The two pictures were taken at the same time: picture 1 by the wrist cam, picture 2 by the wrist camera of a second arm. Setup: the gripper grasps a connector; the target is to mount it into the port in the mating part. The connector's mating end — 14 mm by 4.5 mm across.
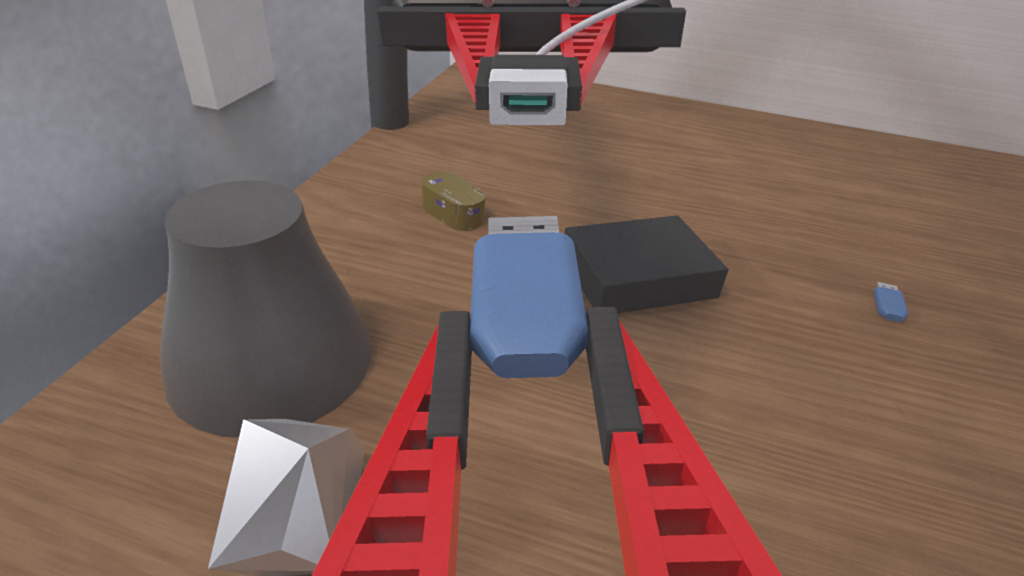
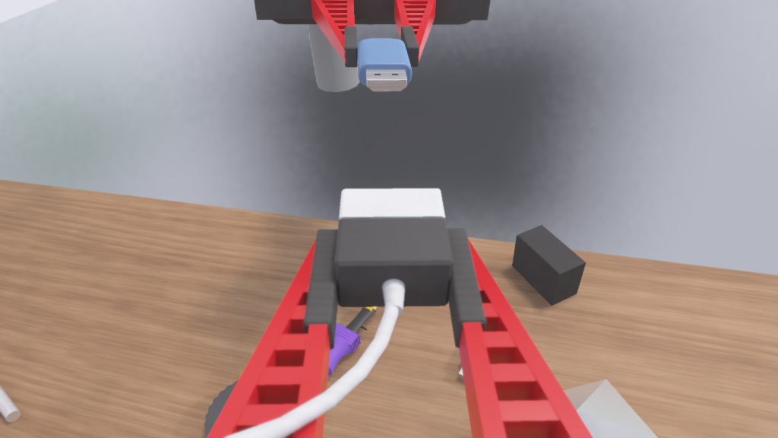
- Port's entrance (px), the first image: (527, 103)
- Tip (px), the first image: (522, 225)
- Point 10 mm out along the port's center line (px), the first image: (527, 117)
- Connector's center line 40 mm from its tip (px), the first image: (530, 364)
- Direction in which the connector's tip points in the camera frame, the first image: [-0.02, -0.62, 0.78]
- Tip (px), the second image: (387, 85)
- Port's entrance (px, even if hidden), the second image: (390, 211)
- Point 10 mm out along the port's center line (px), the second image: (390, 187)
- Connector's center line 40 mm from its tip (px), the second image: (380, 45)
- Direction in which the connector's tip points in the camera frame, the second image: [0.07, 0.63, -0.77]
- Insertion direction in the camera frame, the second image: [0.02, 0.63, -0.77]
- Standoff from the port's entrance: 68 mm
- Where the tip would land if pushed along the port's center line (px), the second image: (391, 206)
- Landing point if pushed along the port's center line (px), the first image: (527, 98)
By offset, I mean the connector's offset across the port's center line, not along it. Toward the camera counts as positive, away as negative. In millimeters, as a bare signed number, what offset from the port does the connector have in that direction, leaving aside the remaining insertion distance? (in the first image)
2
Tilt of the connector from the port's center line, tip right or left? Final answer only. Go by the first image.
Left
